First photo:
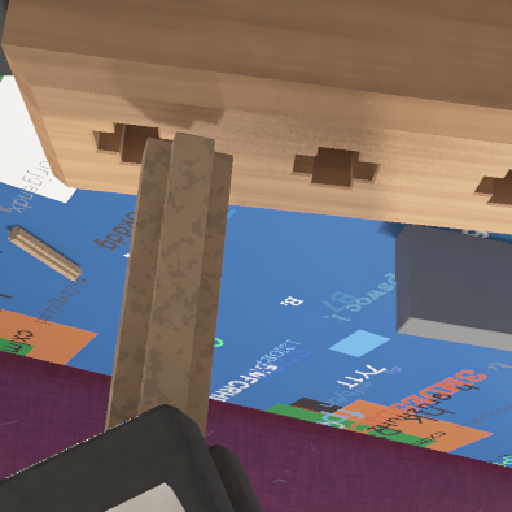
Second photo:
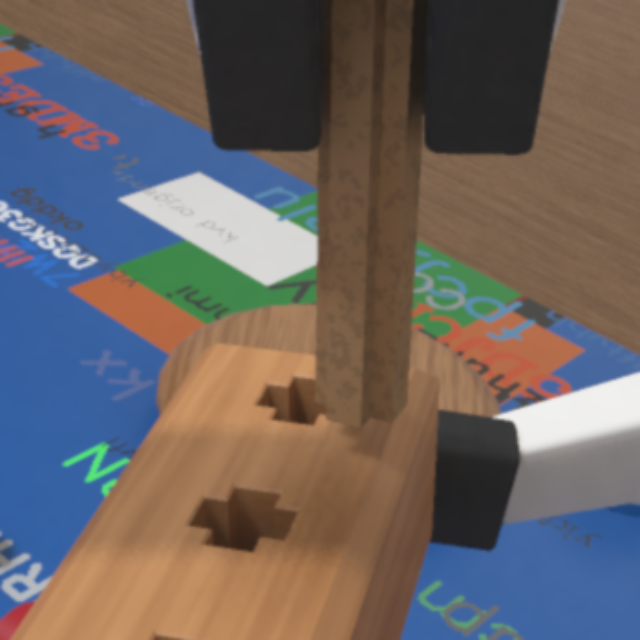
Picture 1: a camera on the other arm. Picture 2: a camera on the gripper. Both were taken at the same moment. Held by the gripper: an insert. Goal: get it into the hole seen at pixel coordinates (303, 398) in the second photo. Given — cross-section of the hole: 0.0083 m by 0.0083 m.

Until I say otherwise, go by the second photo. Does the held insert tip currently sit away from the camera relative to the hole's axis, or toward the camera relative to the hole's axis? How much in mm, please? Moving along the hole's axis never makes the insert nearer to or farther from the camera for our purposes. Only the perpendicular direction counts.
Toward, 7 mm
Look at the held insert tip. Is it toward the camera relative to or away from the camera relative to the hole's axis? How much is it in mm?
Toward, 7 mm
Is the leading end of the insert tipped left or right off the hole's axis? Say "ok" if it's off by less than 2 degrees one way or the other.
ok
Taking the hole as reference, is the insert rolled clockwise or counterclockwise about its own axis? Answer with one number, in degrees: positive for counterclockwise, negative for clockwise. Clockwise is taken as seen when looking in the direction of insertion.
-12.0
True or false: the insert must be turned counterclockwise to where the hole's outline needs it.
True
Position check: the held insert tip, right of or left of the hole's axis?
Right
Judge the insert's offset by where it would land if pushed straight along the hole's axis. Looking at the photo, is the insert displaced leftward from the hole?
No
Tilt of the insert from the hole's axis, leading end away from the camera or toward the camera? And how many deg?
Away, 0.2 degrees
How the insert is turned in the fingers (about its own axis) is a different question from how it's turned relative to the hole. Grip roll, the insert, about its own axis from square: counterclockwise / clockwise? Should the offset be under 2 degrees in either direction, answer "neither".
Clockwise
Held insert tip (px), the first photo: (188, 153)
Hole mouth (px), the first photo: (138, 147)
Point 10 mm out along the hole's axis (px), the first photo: (125, 242)
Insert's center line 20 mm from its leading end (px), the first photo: (162, 368)
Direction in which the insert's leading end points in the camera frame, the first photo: [0.03, -0.94, 0.33]
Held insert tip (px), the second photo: (361, 405)
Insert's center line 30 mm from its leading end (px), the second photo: (372, 74)
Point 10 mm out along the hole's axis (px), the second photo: (302, 305)
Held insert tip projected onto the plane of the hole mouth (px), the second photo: (360, 438)
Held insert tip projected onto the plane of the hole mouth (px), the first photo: (192, 118)
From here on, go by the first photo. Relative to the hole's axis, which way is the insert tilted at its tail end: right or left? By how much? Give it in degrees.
Left, 0.1 degrees
